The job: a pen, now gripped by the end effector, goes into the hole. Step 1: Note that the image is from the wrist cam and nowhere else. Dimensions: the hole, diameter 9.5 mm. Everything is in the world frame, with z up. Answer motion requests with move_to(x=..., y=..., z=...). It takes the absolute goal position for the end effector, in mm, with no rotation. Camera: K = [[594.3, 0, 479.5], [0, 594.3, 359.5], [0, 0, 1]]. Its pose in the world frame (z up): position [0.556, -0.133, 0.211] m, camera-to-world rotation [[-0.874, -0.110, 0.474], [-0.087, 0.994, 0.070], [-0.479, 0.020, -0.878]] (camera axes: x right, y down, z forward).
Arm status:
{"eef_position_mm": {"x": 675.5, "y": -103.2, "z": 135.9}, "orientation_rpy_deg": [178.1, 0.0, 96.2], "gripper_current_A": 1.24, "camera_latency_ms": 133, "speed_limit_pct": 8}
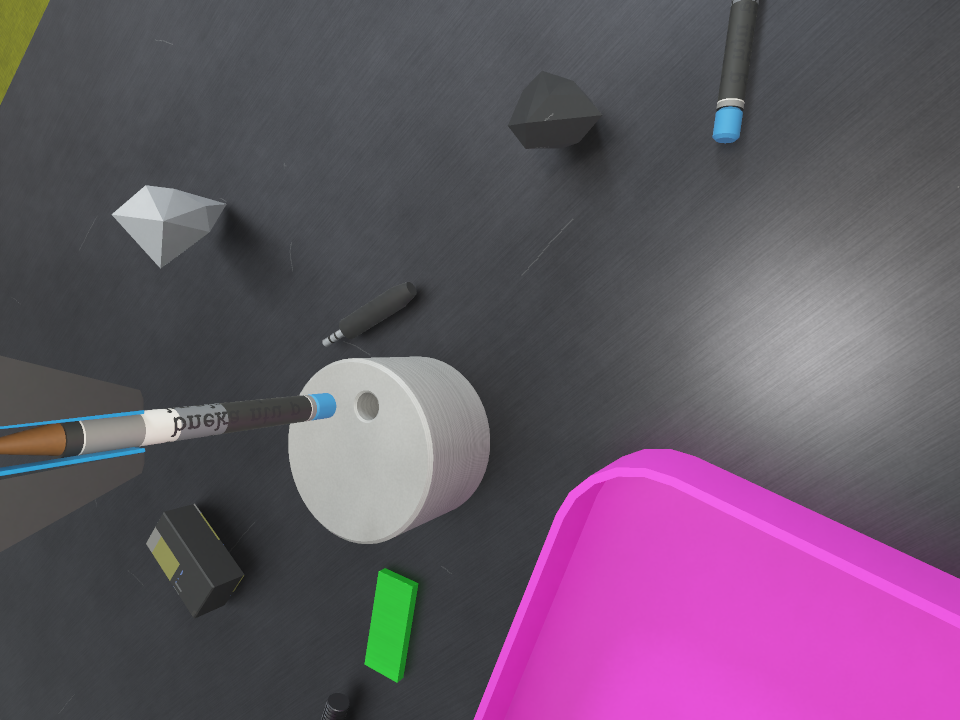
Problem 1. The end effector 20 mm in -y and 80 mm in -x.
move_to(x=595.5, y=-123.2, z=135.9)

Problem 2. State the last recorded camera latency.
133 ms
